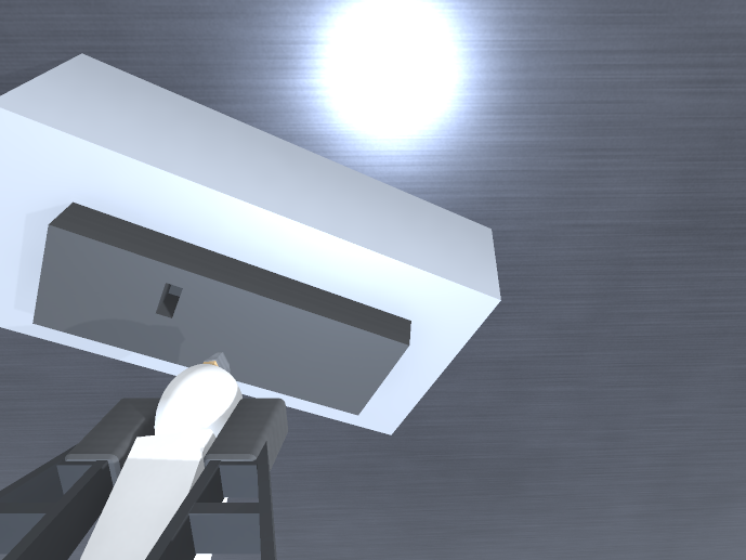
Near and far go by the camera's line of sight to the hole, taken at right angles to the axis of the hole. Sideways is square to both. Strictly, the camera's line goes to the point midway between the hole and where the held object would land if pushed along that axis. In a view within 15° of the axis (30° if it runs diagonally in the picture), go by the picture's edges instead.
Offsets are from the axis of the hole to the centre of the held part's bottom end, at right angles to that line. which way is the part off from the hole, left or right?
right

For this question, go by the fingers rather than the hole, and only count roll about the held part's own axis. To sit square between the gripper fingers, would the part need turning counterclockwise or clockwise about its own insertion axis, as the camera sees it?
Clockwise

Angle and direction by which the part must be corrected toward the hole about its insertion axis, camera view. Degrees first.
33° clockwise

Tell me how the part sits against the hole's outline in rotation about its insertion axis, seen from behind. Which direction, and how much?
Counterclockwise, 33 degrees

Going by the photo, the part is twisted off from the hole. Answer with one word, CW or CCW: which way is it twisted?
CCW

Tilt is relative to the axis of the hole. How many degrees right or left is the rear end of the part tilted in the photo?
3° right.

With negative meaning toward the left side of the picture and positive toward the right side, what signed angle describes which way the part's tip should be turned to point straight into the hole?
+3°

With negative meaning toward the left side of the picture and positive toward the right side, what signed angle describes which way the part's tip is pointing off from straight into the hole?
-3°
